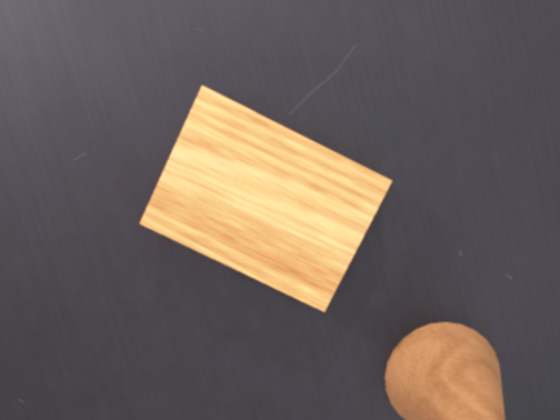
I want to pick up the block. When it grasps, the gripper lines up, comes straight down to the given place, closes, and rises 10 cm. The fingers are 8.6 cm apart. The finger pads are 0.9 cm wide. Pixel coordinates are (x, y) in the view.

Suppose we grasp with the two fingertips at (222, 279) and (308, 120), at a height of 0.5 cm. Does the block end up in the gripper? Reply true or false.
true
